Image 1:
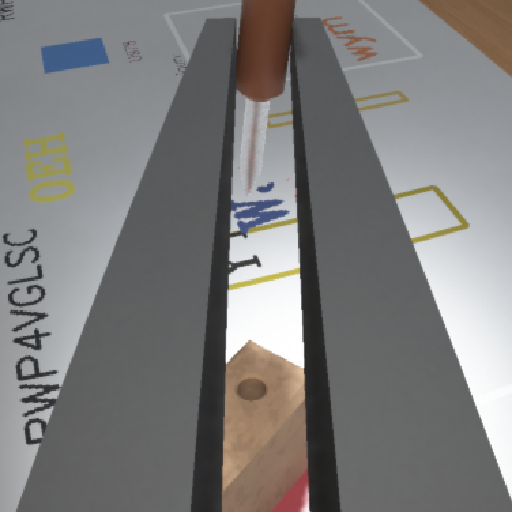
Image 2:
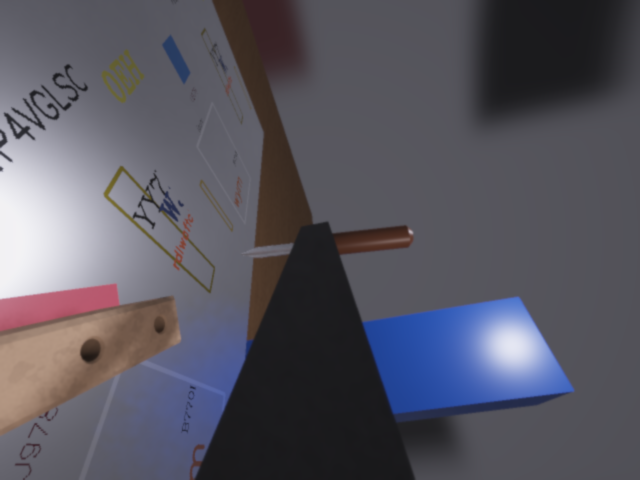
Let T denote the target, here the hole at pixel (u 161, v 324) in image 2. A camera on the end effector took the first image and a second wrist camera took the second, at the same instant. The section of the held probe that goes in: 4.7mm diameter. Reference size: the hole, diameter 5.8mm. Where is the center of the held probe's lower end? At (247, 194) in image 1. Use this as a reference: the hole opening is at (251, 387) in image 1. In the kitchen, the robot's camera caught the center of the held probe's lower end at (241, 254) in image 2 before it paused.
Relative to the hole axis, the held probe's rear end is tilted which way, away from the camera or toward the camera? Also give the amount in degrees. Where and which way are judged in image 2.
away, 4°
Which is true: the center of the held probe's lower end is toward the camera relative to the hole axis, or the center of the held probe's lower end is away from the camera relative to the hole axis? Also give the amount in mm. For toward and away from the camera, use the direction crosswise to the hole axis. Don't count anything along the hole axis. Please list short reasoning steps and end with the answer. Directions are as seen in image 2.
Image 2: tip at (241, 254), hole at (161, 324)
Image 1: tip at (247, 194), hole at (251, 387)
Let g be the gap along the axis, d the offset away from image 2's camera, and s the offset downward in image 2
s ≈ -21.6 mm
In image 2 it looks 32.8 mm out along the axis: 0.8 g + 0.6 d + 0.07 s = 32.8
In image 1 it looks 0.1 mm across the axis (right is positive): 0.62 d + 0.78 s = 0.1
Solving: g = 22.4 mm, d = 27.3 mm
Answer: away, 27.3 mm
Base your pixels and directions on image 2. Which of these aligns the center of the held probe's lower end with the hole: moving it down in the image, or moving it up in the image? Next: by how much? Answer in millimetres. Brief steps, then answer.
Tip at (241, 254), hole at (161, 324)
Gap along the axis ≈ 22.6 mm
Pushed straight in, it lands at (194, 263)
Its miss has a component of 52.9 px up in the image
Scale that way ≈ 2.46 px/mm
Offset = 52.9 / 2.46 = 21.5 mm
Answer: down, 21.5 mm
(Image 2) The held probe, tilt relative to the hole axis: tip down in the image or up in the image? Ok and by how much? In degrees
up, 4°
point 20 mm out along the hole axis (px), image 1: (250, 322)
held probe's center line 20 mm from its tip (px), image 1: (255, 117)
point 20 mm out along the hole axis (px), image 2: (213, 315)
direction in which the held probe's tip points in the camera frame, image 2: [-0.99, 0.11, 0.05]
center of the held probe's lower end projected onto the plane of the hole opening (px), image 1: (249, 269)
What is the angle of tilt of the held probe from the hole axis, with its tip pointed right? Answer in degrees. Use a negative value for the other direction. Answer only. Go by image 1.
-6
